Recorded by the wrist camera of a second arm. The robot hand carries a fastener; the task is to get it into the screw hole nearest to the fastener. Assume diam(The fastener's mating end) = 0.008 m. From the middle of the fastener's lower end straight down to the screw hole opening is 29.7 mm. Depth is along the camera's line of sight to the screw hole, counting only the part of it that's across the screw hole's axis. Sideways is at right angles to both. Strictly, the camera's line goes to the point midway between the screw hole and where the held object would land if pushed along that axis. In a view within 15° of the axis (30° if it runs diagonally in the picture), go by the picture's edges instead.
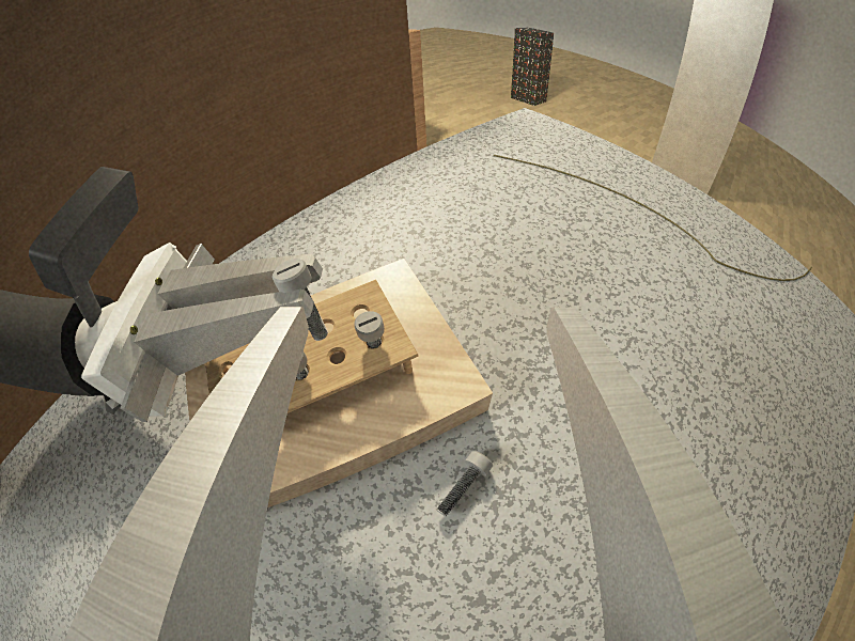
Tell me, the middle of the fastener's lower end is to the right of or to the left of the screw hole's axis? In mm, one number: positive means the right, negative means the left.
-2.6

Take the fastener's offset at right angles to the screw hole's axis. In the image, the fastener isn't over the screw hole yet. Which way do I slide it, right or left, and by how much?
Right, 2.6 mm

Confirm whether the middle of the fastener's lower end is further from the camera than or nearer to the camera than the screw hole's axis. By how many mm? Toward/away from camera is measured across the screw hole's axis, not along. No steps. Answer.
Nearer, 5.3 mm

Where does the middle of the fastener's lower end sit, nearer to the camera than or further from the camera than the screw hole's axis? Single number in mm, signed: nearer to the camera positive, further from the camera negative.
5.3

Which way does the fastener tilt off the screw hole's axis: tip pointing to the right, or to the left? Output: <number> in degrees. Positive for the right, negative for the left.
1

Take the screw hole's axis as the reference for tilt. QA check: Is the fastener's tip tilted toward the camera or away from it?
The tip is tilted 10° toward the camera.
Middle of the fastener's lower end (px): (320, 334)
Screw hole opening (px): (336, 355)
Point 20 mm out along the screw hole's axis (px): (326, 335)
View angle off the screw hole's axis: 35 degrees
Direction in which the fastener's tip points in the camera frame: [0.14, 0.69, 0.71]
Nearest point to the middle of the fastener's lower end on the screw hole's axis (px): (321, 324)
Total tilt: 10 degrees
